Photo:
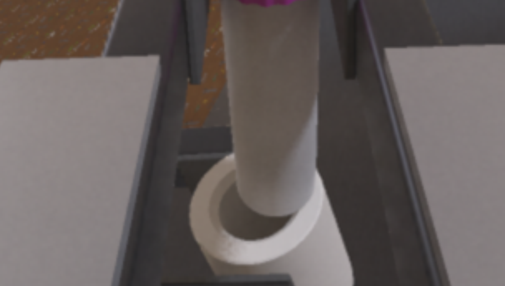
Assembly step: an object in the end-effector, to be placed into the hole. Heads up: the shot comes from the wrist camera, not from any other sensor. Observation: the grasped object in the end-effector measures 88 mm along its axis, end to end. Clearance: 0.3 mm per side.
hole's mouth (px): [255, 200]
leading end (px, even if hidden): [276, 183]
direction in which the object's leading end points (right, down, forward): [0.03, 0.72, 0.70]
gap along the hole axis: 2.5 mm
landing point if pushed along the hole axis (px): [278, 189]
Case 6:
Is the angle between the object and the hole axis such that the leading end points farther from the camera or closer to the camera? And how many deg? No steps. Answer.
8 degrees farther
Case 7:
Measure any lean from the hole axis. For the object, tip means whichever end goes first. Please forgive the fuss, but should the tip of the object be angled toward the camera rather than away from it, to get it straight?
Yes
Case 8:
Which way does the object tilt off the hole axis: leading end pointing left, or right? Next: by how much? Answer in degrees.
11 degrees left
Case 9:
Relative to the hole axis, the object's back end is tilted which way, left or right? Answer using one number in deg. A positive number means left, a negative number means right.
-11
